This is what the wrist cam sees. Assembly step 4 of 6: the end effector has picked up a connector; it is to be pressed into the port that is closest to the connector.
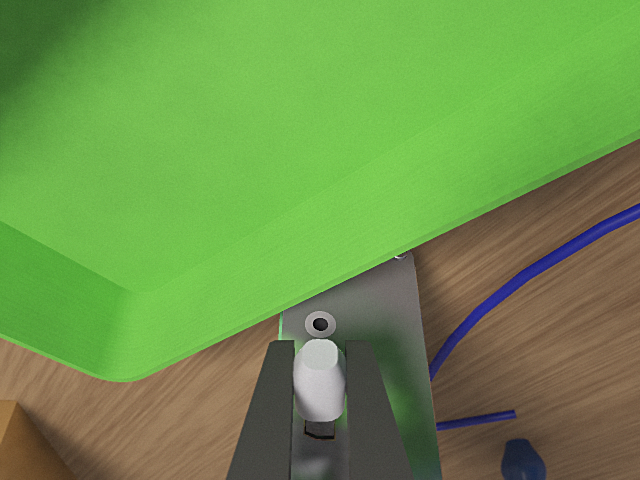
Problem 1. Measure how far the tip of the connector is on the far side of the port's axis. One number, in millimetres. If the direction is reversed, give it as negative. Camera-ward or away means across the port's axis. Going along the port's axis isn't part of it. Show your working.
Tip at (319, 421), port at (319, 423)
Gap along the axis ≈ 0.6 mm
Pushed straight in, it lands at (319, 422)
Its miss has a component of 1.0 px further from the camera
Scale that way ≈ 3.6 px/mm
Offset = 1.0 / 3.6 = 0.3 mm
=> 0.3

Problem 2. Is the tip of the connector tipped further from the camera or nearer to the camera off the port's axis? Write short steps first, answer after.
Tip at (319, 421)
30 mm back along its center line: (320, 358)
If it were straight, that would be at (329, 367)
The difference has a component of 7.0 px further from the camera
At about 3.92 px/mm, that's 7.0 / 3.92 = 1.8 mm
Its rear end leans asin(1.8 / 30) = 3° that way, so its tip points nearer to the camera
=> nearer

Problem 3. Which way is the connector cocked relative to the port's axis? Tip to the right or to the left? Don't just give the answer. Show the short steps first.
Tip at (319, 421)
30 mm back along its center line: (320, 358)
If it were straight, that would be at (329, 367)
The difference has a component of 10.4 px to the left
At about 4.39 px/mm, that's 10.4 / 4.39 = 2.4 mm
Its rear end leans asin(2.4 / 30) = 5° that way, so its tip points to the right
=> right

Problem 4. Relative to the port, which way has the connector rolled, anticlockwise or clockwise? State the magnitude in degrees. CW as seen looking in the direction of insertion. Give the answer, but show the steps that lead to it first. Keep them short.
Across its tip, its midline runs from (306, 421) to (333, 421)
Matched to the port, that would run from (306, 421) to (333, 421)
So it's rolled about 0°
=> 0°
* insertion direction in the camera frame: [-0.07, 0.66, 0.75]
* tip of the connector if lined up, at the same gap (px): (319, 422)
